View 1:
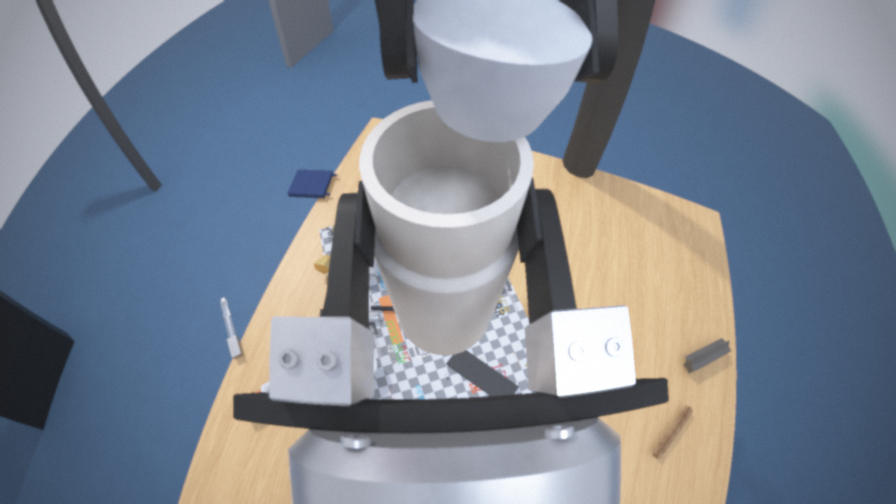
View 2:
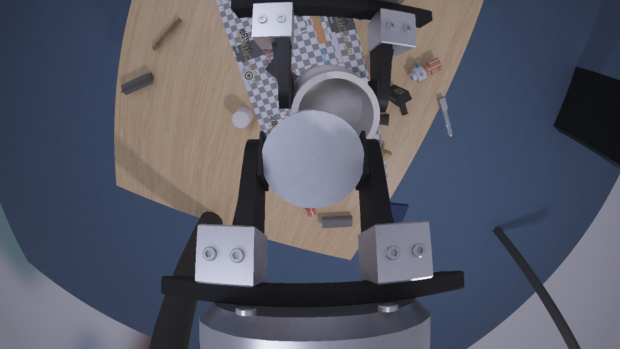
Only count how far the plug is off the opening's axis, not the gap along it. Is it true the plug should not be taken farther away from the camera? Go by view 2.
Yes
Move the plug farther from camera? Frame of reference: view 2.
No
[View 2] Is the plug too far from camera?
Yes
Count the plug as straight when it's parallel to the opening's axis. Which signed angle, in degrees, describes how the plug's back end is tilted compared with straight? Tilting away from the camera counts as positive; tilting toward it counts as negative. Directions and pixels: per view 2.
-3°
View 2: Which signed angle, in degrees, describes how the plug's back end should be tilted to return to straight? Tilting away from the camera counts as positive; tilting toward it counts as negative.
+3°
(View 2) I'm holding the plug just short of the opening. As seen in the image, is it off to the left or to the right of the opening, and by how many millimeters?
To the left, 12.5 mm
